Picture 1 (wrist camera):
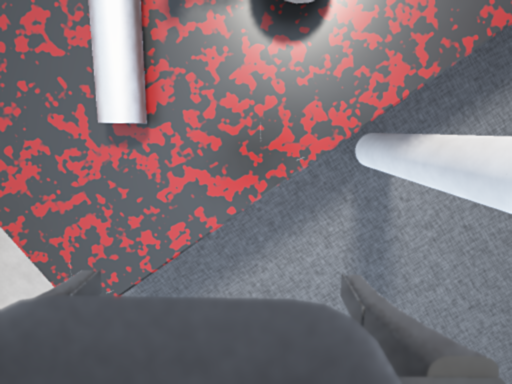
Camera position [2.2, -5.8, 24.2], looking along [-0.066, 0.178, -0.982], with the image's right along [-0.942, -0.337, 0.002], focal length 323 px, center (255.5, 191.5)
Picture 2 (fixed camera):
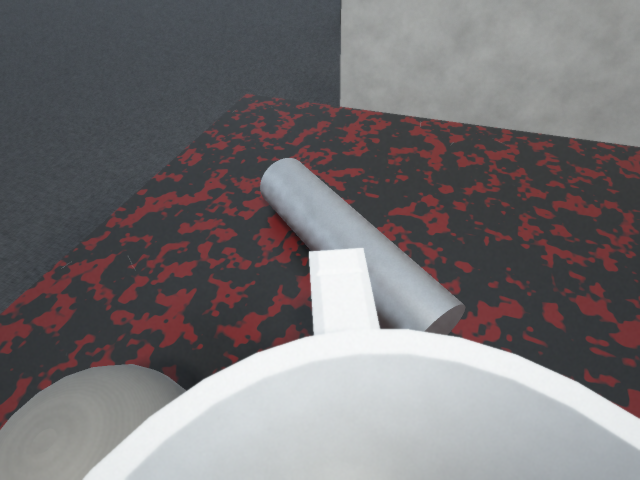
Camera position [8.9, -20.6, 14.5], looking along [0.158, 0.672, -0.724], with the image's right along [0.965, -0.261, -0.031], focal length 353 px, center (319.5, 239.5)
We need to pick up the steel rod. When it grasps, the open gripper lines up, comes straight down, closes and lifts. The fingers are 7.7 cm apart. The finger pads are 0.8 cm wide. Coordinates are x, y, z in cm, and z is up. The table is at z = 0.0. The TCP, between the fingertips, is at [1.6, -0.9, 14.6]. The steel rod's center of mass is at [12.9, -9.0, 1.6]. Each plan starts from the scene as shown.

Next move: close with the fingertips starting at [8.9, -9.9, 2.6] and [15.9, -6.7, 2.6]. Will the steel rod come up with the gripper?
No.

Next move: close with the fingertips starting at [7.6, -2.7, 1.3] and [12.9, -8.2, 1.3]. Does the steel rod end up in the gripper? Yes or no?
No

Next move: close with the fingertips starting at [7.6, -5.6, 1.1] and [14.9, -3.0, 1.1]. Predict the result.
It swings in the fingers, since they grip too far from its center of mass.

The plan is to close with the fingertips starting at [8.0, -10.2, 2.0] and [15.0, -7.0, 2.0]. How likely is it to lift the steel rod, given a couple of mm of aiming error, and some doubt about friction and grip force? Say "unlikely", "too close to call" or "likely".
too close to call

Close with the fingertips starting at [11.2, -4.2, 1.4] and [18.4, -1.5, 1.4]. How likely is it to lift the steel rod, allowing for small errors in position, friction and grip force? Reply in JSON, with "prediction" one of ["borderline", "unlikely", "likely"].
{"prediction": "unlikely"}

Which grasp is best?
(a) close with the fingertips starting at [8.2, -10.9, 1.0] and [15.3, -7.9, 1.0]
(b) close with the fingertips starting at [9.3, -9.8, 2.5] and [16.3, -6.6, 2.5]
(a)

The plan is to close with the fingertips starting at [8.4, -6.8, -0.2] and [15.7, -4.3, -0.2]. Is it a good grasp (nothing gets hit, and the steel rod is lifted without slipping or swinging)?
No

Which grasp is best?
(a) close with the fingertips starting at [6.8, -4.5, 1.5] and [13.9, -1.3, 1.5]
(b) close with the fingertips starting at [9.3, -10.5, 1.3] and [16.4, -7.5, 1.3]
(b)

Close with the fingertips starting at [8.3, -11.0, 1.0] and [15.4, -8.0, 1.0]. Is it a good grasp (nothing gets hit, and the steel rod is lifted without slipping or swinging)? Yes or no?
Yes

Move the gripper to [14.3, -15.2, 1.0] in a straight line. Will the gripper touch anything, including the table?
Yes

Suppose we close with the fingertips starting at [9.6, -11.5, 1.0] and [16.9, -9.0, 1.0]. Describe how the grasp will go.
It's held firmly, and lifts cleanly.
